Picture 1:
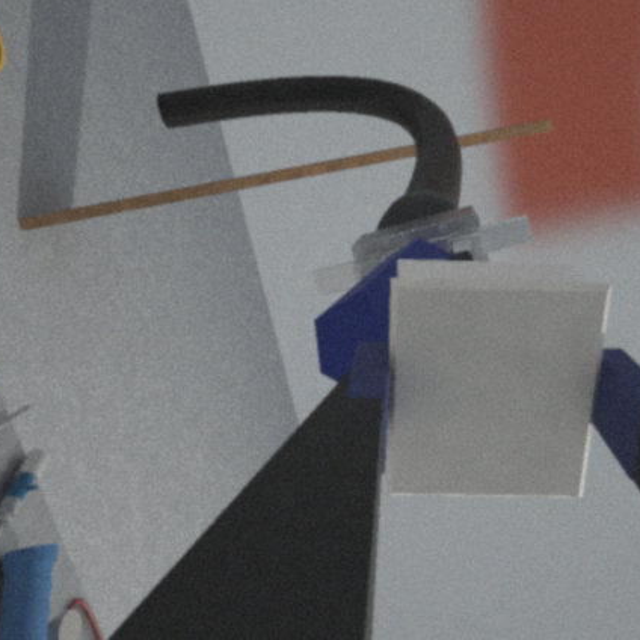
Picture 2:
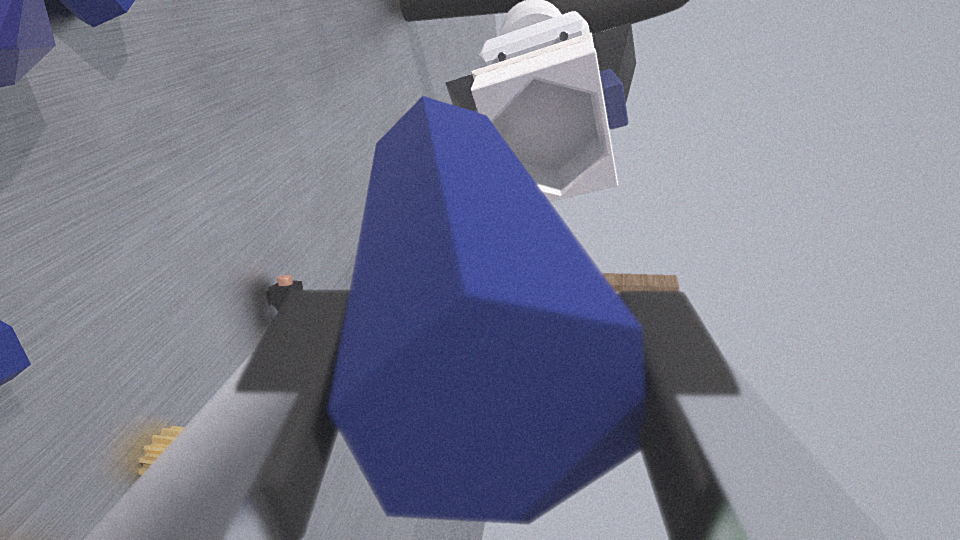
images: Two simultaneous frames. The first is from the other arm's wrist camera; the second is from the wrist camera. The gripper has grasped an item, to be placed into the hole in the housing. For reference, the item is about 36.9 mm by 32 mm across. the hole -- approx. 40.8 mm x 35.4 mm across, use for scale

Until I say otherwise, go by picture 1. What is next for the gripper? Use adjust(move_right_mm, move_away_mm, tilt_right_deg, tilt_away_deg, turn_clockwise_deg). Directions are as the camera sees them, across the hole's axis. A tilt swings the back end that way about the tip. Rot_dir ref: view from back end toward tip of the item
adjust(31.4, -9.4, -13, -2, -6)

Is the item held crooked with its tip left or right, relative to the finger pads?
left
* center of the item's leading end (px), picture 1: (363, 347)
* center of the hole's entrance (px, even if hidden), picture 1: (475, 349)
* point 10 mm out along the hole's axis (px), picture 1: (469, 335)
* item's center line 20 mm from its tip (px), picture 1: (380, 326)
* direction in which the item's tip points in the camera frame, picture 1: [-0.22, 0.25, -0.94]
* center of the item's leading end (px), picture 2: (439, 160)
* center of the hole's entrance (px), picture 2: (547, 140)
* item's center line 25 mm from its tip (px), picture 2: (446, 191)
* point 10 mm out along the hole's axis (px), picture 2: (549, 150)
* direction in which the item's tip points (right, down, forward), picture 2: [-0.14, -0.50, 0.86]
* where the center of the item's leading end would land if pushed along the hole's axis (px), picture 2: (453, 128)
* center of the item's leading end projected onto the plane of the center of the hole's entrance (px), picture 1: (356, 393)
